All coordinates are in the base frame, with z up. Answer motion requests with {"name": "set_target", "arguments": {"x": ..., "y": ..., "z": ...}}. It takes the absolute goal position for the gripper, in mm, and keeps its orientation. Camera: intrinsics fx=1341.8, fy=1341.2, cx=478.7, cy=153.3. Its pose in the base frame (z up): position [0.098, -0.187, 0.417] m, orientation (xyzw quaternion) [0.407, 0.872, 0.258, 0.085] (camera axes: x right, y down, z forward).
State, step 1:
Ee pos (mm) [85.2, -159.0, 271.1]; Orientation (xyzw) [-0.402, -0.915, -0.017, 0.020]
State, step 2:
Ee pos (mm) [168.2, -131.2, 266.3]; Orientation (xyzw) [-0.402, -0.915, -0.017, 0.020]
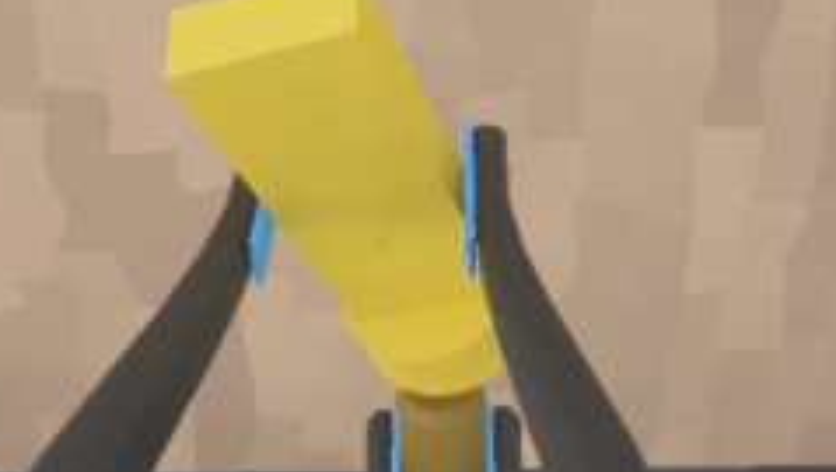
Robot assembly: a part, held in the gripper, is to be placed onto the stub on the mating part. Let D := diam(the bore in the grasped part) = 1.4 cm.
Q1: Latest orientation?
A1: [-0.402, -0.915, -0.017, 0.020]
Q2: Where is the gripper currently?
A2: [168.2, -131.2, 266.3]
